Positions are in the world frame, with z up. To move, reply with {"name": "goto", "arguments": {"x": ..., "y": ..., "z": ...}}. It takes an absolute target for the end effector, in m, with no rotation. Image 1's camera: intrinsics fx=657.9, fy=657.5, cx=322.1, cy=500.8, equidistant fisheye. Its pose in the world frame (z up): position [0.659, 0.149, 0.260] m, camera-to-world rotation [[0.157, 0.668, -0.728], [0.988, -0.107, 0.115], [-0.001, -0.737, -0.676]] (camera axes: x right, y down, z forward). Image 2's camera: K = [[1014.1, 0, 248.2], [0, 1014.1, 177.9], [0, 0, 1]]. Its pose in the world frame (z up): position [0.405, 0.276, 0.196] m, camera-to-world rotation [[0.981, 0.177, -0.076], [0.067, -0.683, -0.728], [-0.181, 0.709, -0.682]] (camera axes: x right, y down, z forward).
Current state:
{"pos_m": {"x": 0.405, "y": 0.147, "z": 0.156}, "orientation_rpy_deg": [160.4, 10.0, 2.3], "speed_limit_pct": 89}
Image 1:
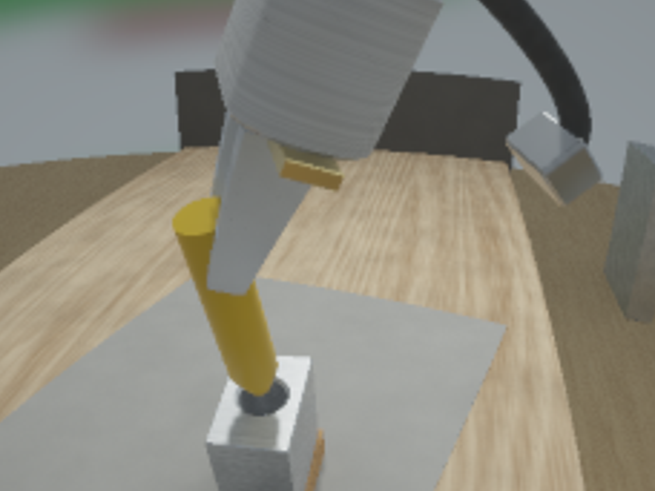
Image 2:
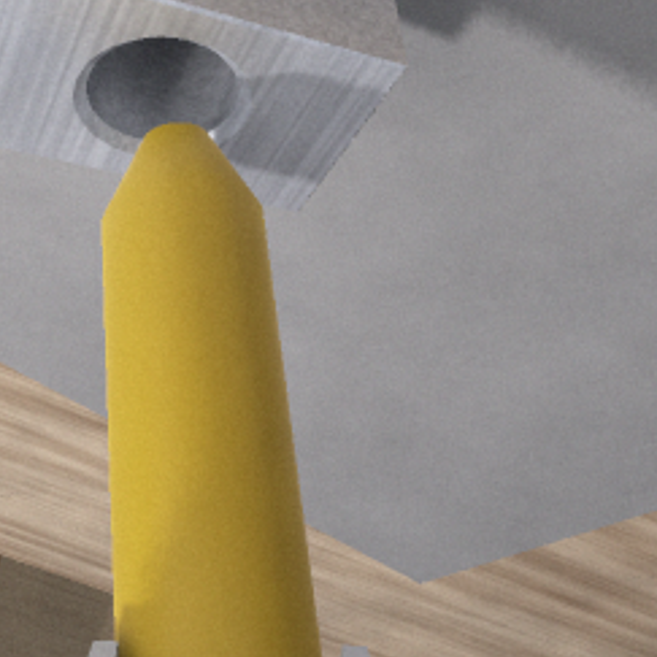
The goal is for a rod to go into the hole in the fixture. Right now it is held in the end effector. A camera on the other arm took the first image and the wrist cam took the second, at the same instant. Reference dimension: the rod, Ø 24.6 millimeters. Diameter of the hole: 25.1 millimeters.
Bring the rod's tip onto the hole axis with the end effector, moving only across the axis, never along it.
{"name": "goto", "arguments": {"x": 0.403, "y": 0.147, "z": 0.157}}
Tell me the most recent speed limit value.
89%
